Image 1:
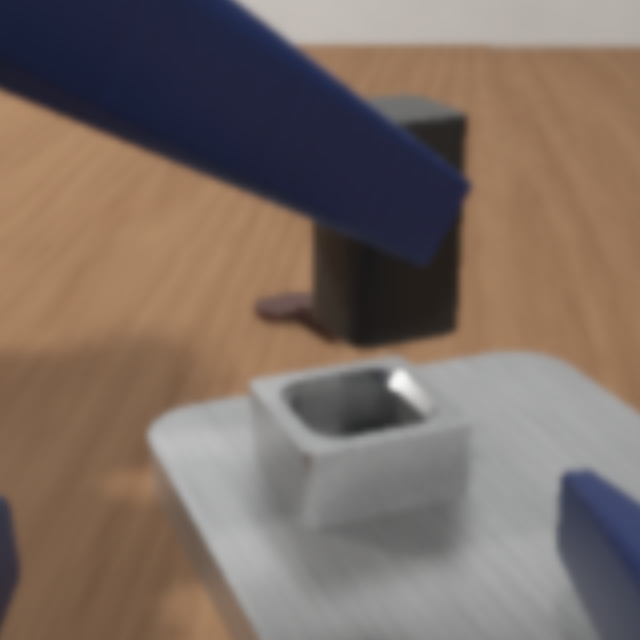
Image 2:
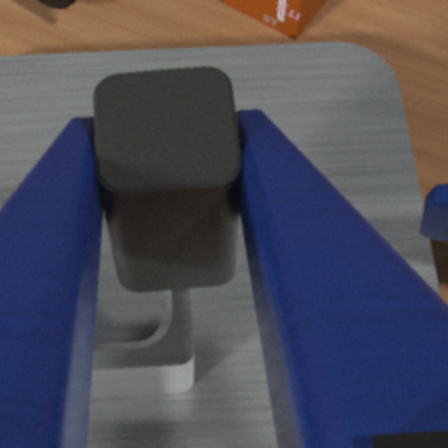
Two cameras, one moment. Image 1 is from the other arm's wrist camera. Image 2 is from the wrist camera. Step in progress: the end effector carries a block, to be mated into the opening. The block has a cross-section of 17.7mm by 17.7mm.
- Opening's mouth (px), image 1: [357, 401]
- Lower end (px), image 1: [384, 323]
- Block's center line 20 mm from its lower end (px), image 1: [386, 188]
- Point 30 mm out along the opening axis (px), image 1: [359, 222]
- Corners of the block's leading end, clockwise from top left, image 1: [310, 314], [408, 297], [461, 333], [356, 352]
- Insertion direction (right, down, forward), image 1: [0.01, 0.87, 0.50]
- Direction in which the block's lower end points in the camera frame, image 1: [0.02, 0.87, 0.48]
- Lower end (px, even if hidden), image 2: [174, 235]
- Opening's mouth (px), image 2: [101, 283]
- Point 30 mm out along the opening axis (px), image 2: [84, 195]
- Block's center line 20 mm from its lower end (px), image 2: [169, 168]
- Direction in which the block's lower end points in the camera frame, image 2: [0.02, 0.55, 0.84]
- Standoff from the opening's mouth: 18.4 mm
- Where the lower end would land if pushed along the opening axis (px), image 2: [176, 285]
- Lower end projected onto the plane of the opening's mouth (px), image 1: [381, 434]
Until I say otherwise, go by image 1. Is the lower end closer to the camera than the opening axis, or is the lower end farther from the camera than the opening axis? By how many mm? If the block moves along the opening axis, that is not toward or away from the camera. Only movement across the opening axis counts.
11.7 mm closer
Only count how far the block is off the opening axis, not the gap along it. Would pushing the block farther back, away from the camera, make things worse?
No
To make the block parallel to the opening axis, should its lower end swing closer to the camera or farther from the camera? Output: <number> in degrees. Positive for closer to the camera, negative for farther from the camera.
-1
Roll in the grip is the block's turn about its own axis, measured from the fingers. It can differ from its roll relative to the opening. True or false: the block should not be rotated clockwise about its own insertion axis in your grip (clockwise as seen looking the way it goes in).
False
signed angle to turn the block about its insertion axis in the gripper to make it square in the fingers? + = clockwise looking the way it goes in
+2°
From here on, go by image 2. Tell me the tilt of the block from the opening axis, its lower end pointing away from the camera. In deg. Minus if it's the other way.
0
